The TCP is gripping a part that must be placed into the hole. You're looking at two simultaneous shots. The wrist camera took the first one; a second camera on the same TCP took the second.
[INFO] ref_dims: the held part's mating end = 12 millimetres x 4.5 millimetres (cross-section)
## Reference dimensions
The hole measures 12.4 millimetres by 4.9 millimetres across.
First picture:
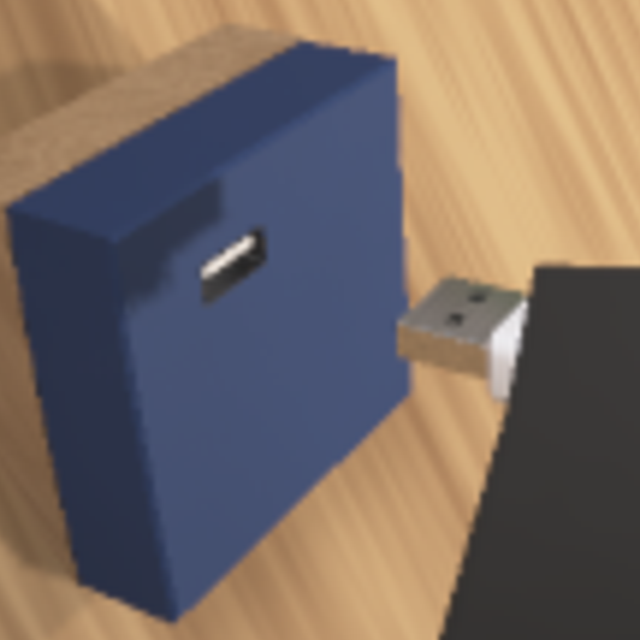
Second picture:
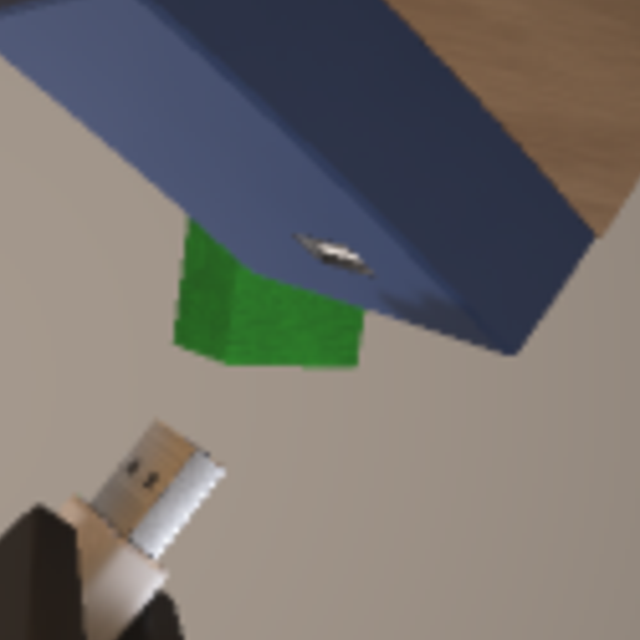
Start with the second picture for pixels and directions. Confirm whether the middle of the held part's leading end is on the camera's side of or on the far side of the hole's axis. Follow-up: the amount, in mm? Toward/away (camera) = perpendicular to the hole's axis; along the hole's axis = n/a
0 mm
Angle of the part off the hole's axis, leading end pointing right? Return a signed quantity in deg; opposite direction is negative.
0
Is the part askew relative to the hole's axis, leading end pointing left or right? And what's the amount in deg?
0°
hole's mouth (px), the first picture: (234, 264)
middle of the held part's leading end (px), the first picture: (422, 314)
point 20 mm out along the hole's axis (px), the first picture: (377, 303)
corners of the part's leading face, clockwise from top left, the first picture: (393, 321), (447, 273), (449, 308), (396, 357)
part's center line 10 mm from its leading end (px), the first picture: (503, 334)
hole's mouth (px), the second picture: (333, 254)
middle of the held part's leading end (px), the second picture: (189, 442)
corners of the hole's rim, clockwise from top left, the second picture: (292, 234), (347, 247), (376, 276), (320, 261)
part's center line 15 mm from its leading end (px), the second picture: (103, 553)
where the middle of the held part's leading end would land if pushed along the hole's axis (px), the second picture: (332, 254)
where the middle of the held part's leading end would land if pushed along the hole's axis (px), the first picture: (235, 264)
